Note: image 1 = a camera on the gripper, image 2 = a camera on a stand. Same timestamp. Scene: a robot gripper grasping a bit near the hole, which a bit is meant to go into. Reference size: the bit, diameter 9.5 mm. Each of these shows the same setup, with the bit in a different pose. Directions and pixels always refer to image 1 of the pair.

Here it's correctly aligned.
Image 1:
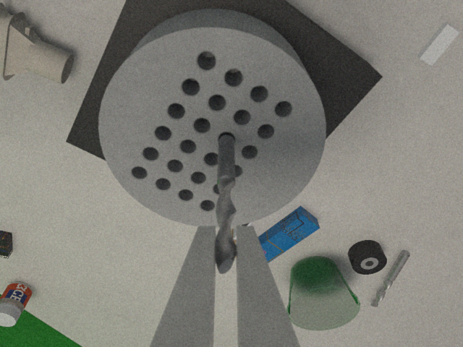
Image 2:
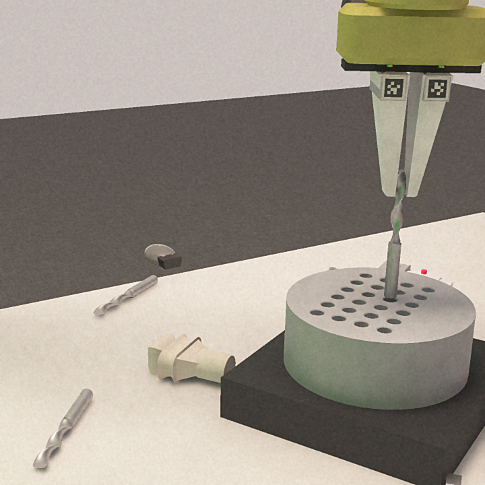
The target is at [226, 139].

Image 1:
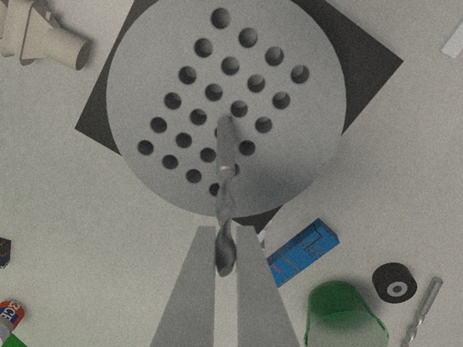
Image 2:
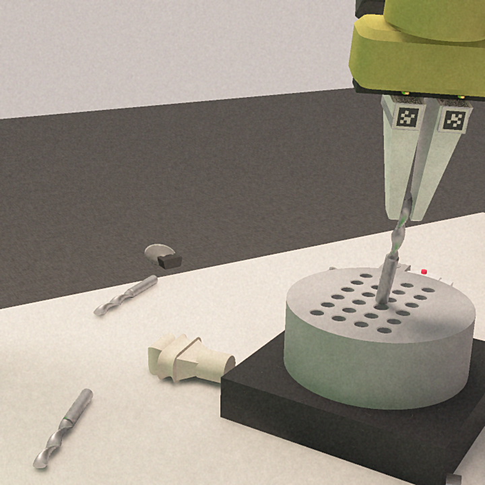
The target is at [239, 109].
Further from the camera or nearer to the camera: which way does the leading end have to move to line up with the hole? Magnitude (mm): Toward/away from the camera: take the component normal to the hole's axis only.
7.7 mm nearer
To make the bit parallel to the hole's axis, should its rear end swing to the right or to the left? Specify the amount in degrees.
6° left
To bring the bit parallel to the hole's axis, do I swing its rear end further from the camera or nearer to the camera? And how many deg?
20° nearer
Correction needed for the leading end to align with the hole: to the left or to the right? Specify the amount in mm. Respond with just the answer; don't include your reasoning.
6.8 mm right

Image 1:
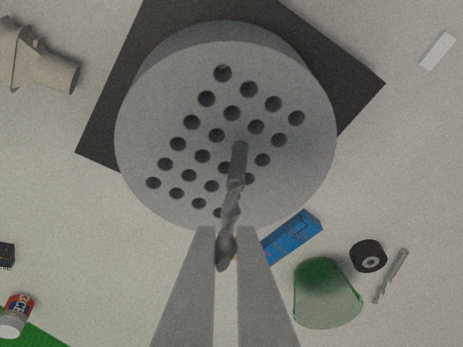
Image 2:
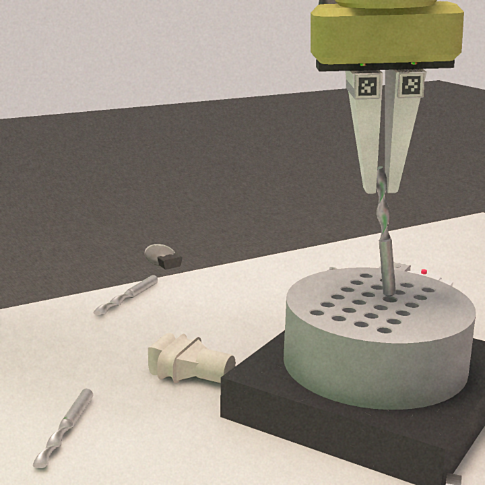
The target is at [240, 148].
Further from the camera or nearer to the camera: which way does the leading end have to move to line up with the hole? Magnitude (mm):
2.4 mm further
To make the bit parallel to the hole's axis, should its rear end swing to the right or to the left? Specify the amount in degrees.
8° right
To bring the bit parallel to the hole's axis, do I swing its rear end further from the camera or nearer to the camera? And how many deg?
4° further

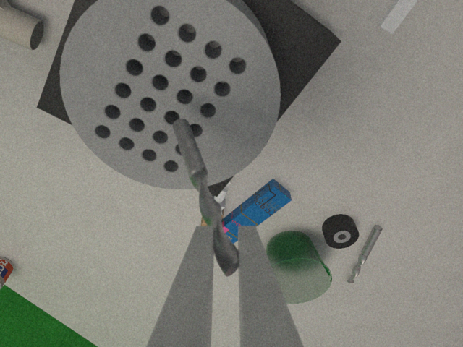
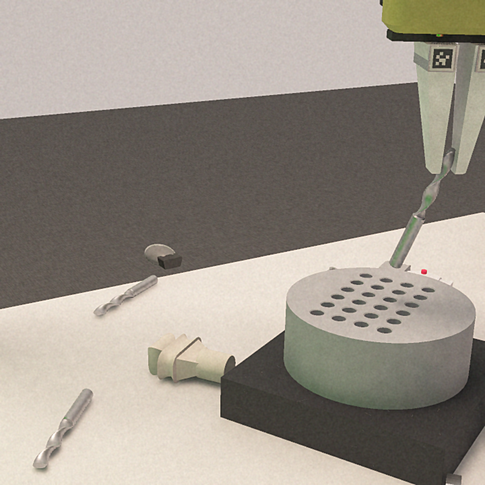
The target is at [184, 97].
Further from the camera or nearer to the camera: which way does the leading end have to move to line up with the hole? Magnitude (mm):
4.2 mm nearer
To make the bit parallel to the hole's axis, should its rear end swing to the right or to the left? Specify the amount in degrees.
20° left
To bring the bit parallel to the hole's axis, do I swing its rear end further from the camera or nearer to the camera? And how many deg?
5° nearer
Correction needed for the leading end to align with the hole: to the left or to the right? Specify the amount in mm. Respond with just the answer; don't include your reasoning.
1.4 mm left
